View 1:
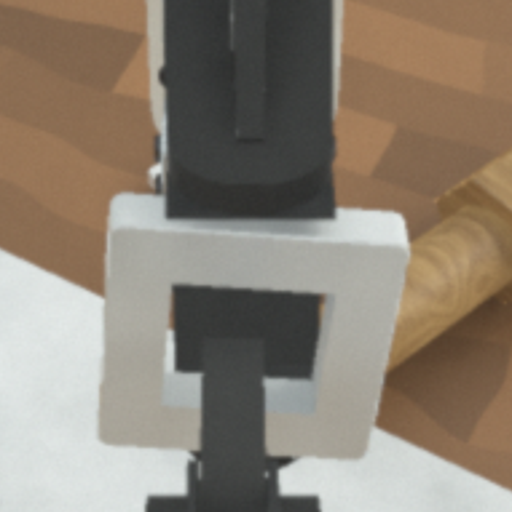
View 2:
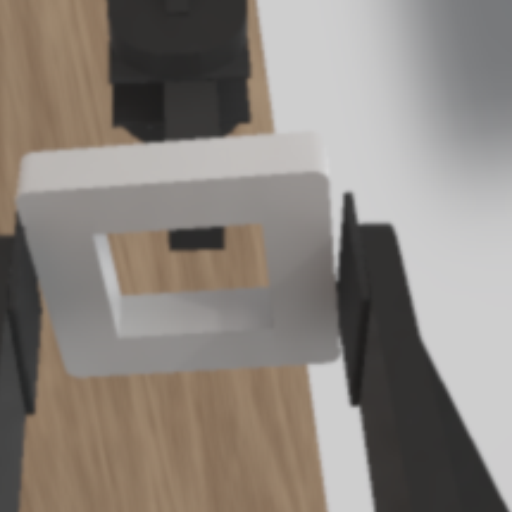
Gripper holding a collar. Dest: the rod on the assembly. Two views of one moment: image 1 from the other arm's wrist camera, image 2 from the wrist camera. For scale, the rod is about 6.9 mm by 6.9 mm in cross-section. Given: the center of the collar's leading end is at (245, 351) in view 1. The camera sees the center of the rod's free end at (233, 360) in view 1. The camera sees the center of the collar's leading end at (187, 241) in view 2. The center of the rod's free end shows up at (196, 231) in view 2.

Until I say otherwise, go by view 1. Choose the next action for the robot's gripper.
Twist the collar 5° clockwise, as seen from its rear end. Then slide it straight on.

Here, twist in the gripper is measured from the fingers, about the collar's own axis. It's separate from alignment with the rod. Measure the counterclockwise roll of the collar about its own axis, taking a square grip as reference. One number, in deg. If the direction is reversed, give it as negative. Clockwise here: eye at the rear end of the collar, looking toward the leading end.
5

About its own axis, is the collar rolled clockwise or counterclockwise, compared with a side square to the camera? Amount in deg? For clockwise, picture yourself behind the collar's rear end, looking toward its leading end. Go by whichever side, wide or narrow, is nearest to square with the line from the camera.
counterclockwise, 7°
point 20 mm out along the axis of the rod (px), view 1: (233, 253)
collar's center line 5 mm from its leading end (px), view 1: (245, 324)
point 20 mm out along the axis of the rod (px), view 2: (202, 368)
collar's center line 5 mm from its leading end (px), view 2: (186, 274)
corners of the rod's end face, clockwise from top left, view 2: (166, 212), (225, 210), (225, 249), (168, 251)
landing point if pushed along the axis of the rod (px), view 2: (186, 223)
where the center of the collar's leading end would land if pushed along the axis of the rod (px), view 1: (246, 368)
